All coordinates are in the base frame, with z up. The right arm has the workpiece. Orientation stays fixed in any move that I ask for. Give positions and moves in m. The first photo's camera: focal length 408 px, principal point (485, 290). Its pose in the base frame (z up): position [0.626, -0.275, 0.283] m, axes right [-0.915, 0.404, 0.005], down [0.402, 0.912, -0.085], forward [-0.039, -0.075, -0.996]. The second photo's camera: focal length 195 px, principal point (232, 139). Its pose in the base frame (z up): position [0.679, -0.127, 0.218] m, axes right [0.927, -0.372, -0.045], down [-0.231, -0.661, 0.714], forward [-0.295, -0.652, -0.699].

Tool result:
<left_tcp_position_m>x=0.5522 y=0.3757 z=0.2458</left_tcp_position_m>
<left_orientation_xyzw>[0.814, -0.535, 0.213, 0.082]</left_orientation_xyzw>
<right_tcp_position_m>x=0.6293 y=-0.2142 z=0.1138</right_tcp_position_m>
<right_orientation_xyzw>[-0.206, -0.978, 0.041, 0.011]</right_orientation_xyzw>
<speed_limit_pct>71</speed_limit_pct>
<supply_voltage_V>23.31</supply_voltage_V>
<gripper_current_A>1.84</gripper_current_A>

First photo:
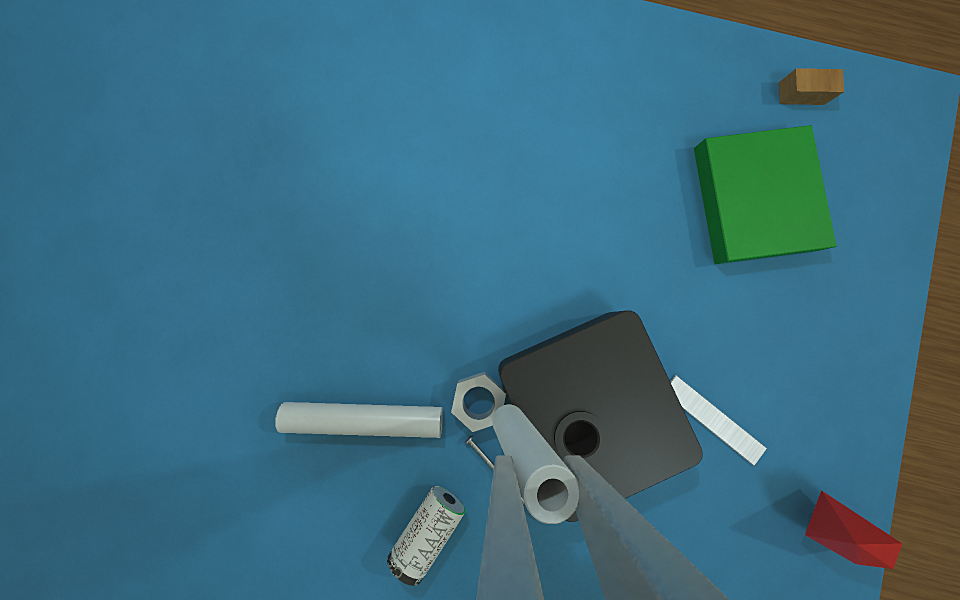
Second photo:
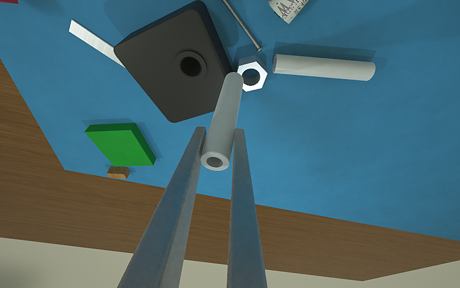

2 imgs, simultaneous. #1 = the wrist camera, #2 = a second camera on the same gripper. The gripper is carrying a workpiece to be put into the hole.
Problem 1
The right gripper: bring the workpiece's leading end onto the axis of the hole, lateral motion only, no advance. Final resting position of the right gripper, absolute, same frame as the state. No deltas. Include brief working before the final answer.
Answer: Now at x=0.6293 y=-0.2142 z=0.1138
Move by x=-0.0351 y=0.0273 z=0.0000
x: 0.6293 - 0.0351 = 0.5942
y: -0.2142 + 0.0273 = -0.1869
z: 0.1138 + 0.0000 = 0.1138
=> x=0.5942 y=-0.1869 z=0.1138
